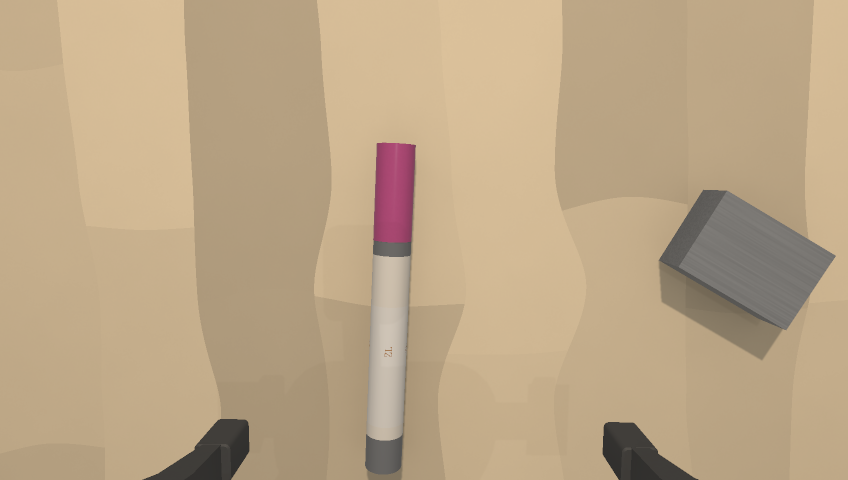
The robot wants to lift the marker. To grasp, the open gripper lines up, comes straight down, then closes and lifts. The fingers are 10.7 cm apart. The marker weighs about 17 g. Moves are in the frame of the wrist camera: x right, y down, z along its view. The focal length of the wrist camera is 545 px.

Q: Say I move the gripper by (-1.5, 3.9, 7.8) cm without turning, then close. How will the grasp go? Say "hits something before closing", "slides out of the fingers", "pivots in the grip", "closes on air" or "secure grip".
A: secure grip

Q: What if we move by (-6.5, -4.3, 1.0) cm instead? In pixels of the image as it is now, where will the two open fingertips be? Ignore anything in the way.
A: (57, 292) and (389, 294)

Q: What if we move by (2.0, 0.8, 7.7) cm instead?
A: (349, 391) and (589, 393)

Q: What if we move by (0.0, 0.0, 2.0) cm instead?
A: (268, 415) and (583, 417)

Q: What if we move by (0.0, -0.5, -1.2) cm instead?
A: (236, 433) and (616, 436)

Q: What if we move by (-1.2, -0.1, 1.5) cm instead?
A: (229, 417) and (552, 419)

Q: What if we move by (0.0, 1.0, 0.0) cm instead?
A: (249, 470) and (602, 472)

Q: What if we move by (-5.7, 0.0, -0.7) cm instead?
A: (46, 445) and (415, 448)
